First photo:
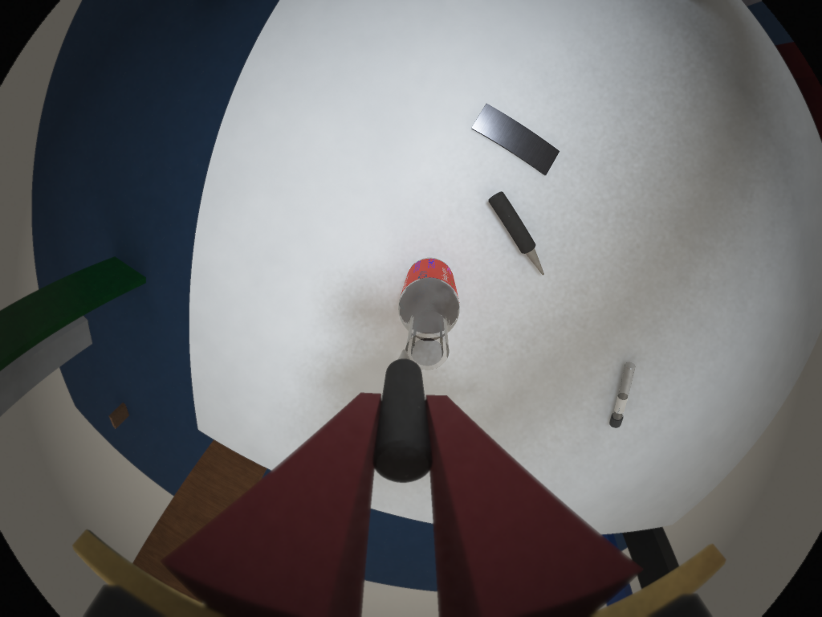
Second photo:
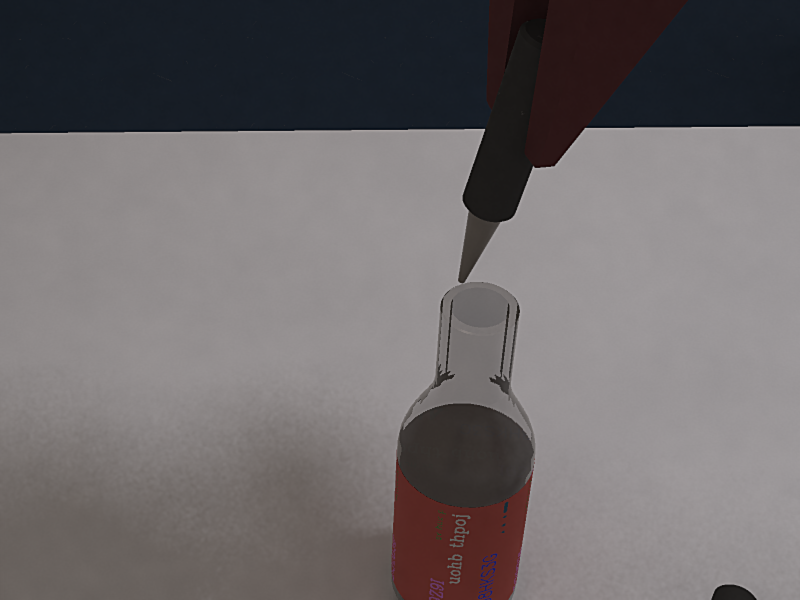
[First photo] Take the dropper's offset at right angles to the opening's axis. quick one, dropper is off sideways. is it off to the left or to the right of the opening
to the left

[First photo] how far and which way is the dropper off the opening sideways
10.8 mm left

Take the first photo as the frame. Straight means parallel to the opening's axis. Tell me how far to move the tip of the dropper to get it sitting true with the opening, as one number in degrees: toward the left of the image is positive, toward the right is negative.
-4°

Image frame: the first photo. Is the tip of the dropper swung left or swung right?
It's swung left.

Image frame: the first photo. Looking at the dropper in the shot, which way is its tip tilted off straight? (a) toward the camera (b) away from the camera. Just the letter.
b

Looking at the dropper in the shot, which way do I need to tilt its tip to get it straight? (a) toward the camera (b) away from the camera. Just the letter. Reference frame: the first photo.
a

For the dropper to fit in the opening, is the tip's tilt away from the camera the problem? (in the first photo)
Yes
